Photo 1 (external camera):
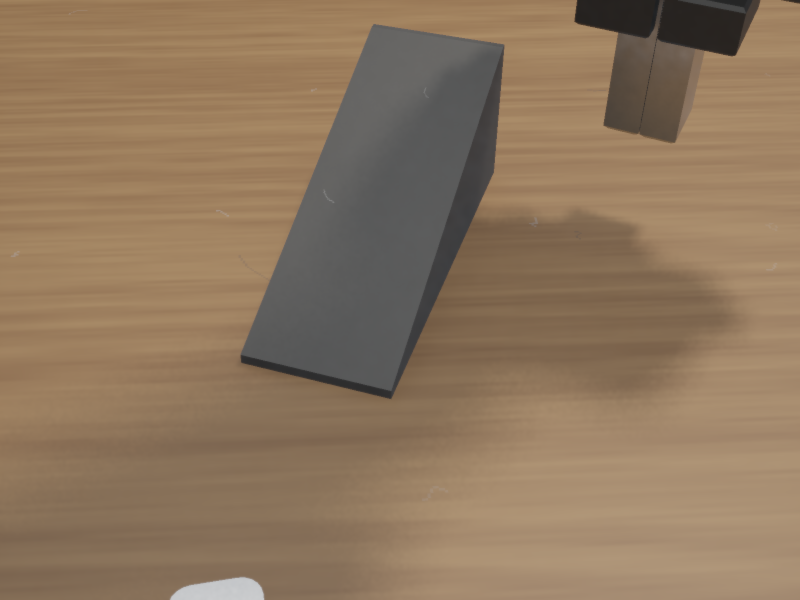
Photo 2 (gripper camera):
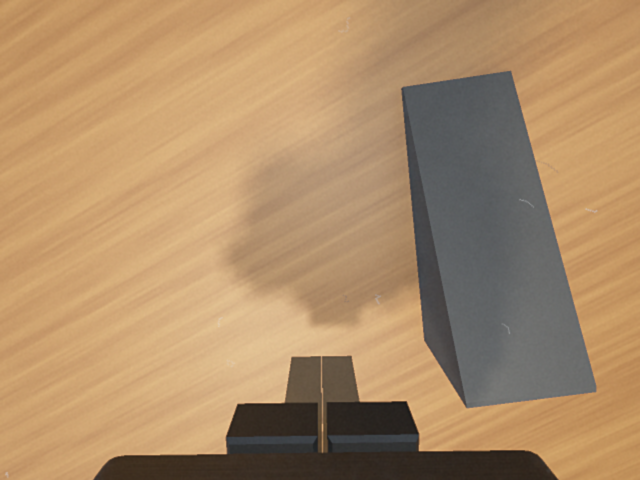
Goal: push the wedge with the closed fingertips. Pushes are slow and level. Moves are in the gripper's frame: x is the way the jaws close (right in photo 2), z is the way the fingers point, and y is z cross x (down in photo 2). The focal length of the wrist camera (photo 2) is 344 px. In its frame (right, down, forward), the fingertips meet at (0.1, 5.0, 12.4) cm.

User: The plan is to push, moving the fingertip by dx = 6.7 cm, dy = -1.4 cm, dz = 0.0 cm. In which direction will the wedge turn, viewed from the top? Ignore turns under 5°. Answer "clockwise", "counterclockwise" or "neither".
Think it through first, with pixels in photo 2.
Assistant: The push goes from (321, 379) to (511, 340).
In photo 2, it goes mostly right.
The center of mass is at (481, 262). Projected to the push's height, it's at (505, 275).
The push's line passes below the center of mass.
Pushing right, below the center of mass, turns it counterclockwise.
Answer: counterclockwise

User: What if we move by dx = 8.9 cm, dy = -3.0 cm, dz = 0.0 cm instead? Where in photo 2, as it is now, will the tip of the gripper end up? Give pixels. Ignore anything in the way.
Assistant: (582, 296)

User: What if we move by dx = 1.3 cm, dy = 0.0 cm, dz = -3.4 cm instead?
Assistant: (370, 454)
